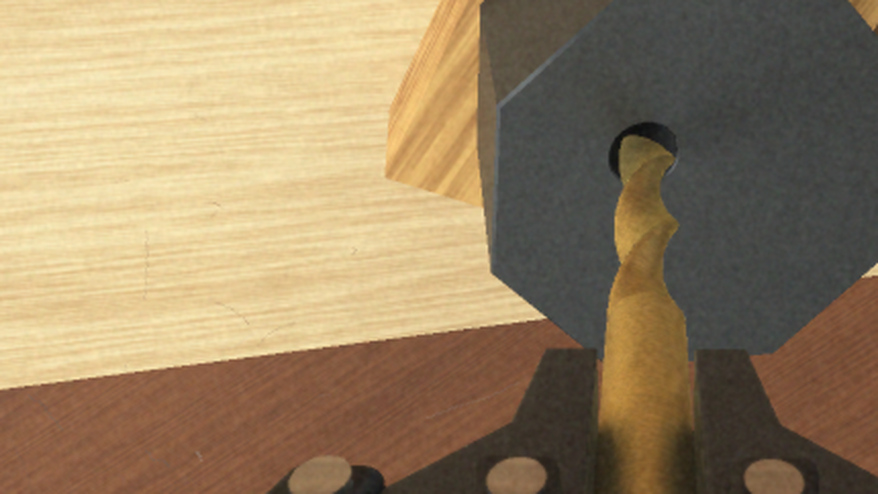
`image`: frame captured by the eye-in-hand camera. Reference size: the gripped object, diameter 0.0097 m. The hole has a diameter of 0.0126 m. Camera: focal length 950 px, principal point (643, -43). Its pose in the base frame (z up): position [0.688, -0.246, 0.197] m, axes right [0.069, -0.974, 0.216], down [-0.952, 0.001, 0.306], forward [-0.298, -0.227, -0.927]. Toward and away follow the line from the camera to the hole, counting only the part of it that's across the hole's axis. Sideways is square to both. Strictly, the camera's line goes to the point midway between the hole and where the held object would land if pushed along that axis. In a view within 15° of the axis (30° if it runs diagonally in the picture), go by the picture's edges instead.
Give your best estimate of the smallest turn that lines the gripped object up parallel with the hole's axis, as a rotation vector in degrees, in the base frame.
[13, -6, 0]

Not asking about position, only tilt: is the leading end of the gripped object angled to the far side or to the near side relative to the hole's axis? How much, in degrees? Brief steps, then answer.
Leading end at (647, 151)
50 mm back along its center line: (646, 309)
If it were straight, that would be at (732, 343)
The difference has a component of 59.2 px to the near side
At about 6.24 px/mm, that's 59.2 / 6.24 = 9.5 mm
Its back end leans asin(9.5 / 50) = 11° that way, so its leading end points to the far side
=> Far side, 11 deg

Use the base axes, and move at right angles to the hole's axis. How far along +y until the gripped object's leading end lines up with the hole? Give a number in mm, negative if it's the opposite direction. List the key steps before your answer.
Move right ≈ -0.7 mm, along [0.42, -0.91, 0.00]
Move to the far side ≈ 2.1 mm, along [-0.91, -0.42, 0.00]
y: -0.7 × -0.91 + 2.1 × -0.42 = -0.2 mm
=> -0.2

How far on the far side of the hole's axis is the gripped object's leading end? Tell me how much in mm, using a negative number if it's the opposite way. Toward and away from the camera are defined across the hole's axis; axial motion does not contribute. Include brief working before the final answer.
Leading end at (647, 151), hole at (644, 154)
Gap along the axis ≈ 2.6 mm
Pushed straight in, it lands at (643, 143)
Its miss has a component of 9.9 px to the near side
Scale that way ≈ 4.79 px/mm
Offset = 9.9 / 4.79 = 2.1 mm
=> -2.1

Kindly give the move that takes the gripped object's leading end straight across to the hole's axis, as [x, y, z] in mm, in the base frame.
[-2.2, -0.2, 0.0]

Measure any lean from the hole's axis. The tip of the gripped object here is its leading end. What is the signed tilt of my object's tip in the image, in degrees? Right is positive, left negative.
9°

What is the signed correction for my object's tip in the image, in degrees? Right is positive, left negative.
-9°
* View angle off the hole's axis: 32 deg
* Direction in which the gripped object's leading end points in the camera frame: [0.01, -0.20, 0.98]
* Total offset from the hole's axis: 2.2 mm
